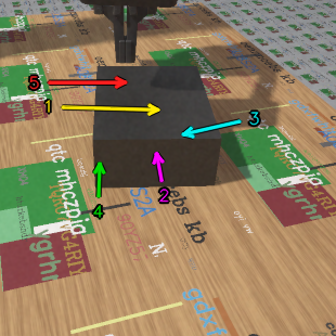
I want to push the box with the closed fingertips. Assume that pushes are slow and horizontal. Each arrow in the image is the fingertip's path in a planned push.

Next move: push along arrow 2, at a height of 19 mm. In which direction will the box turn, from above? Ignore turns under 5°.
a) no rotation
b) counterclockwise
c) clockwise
a
